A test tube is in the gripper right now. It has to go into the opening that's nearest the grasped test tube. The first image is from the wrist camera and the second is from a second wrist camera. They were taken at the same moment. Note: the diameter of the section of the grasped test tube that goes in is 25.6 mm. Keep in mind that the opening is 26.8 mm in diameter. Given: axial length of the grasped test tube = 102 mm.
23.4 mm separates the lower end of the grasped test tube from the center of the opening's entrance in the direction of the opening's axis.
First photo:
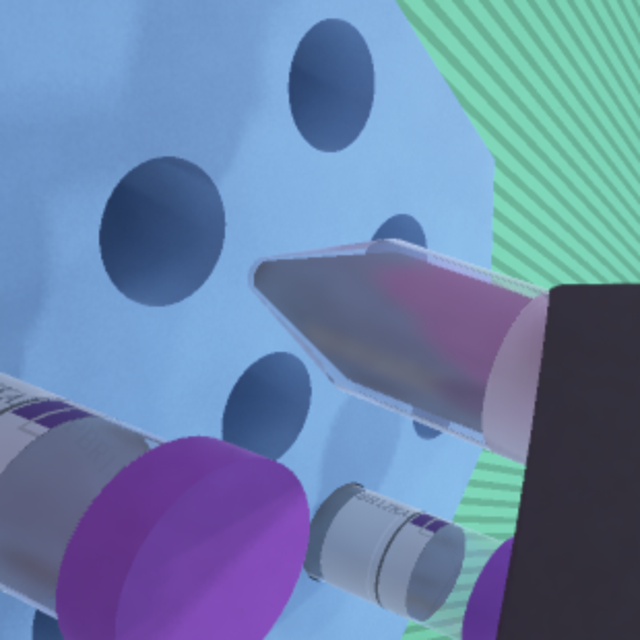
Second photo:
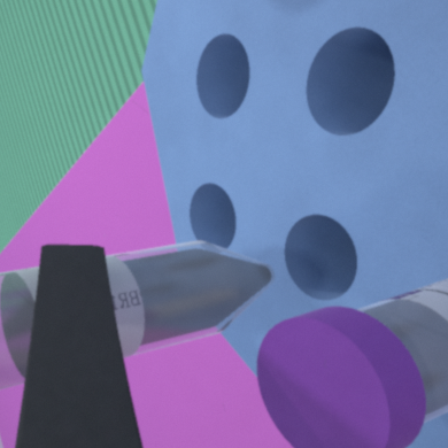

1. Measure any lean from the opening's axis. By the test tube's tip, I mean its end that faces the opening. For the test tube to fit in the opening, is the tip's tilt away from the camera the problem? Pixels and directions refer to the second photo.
Yes
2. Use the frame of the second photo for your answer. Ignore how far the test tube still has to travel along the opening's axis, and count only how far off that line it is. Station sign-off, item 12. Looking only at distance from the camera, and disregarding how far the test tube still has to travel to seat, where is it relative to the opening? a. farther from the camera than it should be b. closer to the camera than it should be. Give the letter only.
b
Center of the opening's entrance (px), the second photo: [318, 257]
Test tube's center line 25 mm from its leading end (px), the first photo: [385, 320]
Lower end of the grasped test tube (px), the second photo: [266, 274]
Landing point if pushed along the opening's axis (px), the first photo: [159, 244]
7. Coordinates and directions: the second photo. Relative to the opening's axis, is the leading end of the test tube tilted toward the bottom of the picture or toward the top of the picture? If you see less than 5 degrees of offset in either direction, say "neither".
neither
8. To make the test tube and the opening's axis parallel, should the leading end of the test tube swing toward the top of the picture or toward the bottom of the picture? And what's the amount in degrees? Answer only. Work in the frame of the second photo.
3 degrees up
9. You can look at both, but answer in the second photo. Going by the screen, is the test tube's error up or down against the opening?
The error is down on the screen.
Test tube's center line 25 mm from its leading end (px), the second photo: [196, 289]
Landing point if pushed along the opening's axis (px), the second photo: [325, 258]
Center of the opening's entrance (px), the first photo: [167, 233]
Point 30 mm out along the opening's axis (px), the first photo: [300, 272]
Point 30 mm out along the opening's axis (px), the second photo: [242, 279]
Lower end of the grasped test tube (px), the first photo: [261, 274]
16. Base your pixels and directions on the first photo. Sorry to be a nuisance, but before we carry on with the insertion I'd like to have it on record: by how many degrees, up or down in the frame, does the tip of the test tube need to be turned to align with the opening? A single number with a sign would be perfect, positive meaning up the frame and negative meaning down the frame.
-3°
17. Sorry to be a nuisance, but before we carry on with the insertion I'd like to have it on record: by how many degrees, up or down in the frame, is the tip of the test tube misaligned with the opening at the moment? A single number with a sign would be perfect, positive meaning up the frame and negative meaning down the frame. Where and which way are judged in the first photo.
+3°
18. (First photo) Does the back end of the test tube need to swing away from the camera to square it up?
No
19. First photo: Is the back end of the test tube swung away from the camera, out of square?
Yes
